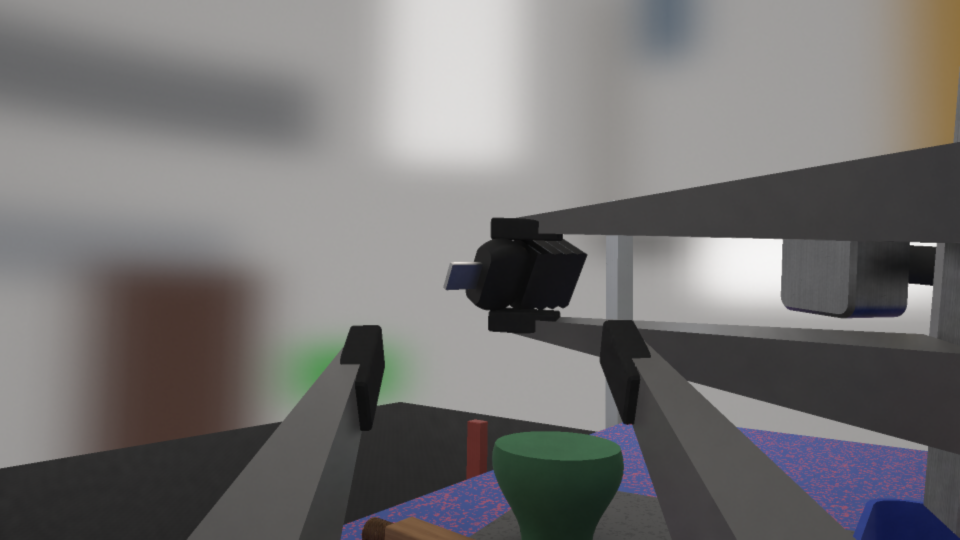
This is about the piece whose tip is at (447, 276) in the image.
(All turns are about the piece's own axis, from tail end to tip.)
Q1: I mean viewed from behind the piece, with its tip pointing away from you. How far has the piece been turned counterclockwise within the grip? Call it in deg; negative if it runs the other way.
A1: 23.9

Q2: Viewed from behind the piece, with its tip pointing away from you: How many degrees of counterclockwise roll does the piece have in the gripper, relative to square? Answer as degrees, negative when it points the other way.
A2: 23.9

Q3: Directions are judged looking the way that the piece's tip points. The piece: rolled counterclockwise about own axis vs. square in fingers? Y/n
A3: yes
